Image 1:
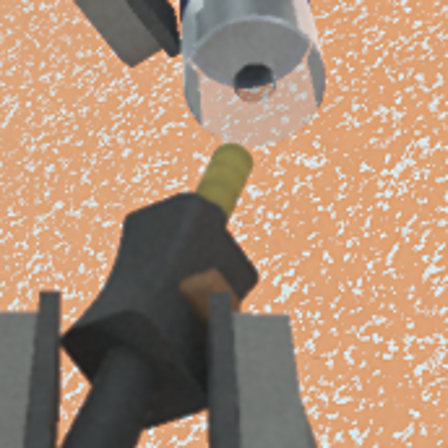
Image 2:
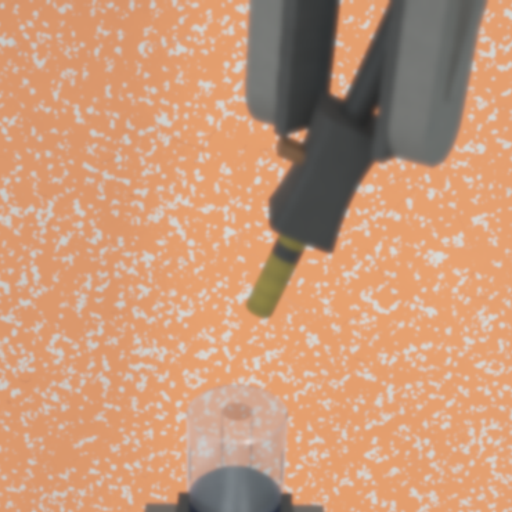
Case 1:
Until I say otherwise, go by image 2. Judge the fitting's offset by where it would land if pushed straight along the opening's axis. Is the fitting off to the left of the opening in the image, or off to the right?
It's off to the right.
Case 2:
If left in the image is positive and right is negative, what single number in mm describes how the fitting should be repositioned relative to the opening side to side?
+2.5 mm
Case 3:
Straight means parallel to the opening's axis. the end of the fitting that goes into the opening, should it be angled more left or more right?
right
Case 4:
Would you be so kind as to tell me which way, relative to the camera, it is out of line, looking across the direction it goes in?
Toward the camera
